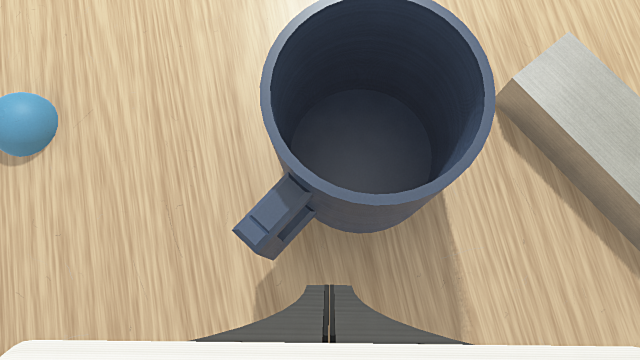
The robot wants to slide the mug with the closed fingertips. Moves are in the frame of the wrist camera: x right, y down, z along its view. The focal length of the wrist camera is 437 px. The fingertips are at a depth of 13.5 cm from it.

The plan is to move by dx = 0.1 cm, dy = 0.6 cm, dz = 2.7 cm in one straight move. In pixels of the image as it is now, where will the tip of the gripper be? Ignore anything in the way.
[329, 295]

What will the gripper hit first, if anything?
Nothing

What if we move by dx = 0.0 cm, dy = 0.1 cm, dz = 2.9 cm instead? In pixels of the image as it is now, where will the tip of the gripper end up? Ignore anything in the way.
[327, 279]

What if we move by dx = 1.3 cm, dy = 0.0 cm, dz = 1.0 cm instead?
[366, 290]

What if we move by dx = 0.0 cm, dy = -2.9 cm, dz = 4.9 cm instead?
[326, 198]

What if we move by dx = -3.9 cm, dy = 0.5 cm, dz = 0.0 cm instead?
[204, 314]

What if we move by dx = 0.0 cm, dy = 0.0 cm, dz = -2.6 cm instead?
[331, 326]

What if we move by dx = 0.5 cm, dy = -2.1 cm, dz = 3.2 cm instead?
[340, 219]
